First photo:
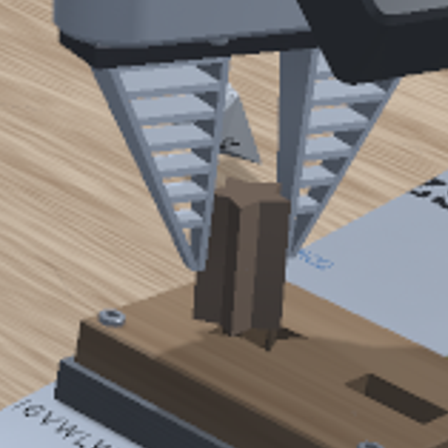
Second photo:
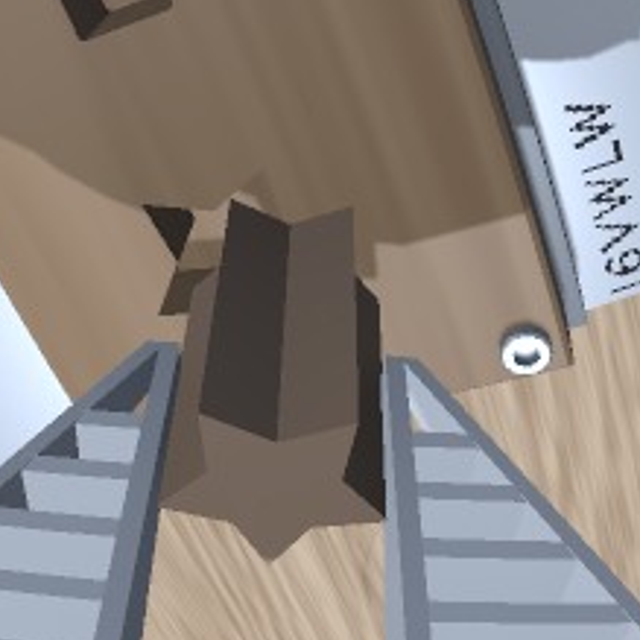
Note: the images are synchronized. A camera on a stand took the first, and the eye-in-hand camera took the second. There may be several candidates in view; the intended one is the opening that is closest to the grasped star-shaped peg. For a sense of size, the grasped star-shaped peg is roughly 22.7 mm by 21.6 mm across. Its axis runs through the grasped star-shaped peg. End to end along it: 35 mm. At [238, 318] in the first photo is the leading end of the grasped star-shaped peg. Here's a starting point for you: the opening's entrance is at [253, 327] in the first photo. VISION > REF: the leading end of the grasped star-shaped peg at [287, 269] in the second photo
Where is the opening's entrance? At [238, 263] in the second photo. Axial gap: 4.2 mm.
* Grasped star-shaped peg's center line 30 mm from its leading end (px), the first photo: [246, 209]
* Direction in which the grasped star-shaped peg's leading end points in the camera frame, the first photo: [-0.03, 0.90, 0.44]
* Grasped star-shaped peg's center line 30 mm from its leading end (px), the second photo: [275, 454]
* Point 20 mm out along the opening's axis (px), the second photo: [207, 360]
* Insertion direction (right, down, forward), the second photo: [0.13, -0.54, 0.83]
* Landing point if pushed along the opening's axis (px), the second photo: [291, 251]
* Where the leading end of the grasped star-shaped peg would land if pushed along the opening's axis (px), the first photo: [235, 333]

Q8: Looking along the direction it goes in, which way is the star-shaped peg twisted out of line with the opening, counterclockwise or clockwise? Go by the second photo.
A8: It's twisted 24.6° clockwise out of line.

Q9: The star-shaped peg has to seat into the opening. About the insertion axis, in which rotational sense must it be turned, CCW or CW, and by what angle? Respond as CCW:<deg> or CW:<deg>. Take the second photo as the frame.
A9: CCW:24.6

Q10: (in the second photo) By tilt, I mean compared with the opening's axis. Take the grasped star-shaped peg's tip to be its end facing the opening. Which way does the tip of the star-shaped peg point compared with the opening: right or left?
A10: Left

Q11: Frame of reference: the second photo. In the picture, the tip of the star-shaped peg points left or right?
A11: left

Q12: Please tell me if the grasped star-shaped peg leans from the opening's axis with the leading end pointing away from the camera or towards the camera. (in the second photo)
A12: Towards

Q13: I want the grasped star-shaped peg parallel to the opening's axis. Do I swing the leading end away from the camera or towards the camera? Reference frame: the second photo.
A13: Away

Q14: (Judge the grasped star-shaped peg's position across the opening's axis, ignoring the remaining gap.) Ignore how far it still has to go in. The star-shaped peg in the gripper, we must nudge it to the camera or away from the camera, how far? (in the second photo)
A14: Away from the camera, 3.9 mm.

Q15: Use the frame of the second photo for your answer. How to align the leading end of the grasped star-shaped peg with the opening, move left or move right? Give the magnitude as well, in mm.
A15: Left, 6.0 mm

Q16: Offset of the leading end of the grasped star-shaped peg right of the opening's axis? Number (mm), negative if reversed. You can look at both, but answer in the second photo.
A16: 6.0

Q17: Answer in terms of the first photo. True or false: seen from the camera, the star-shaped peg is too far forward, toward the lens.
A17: True

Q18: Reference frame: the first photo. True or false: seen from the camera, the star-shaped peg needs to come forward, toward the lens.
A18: False
